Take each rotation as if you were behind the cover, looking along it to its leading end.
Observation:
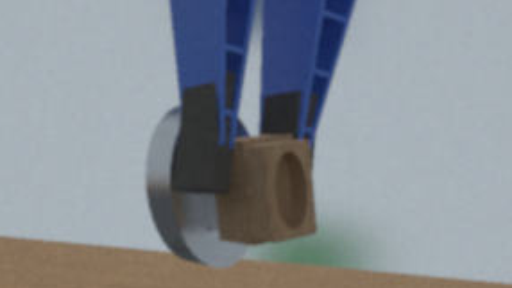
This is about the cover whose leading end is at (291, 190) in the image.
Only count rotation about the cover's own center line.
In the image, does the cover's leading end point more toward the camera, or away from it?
toward

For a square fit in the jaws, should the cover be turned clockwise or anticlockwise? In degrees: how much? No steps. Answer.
anticlockwise, 15.1°
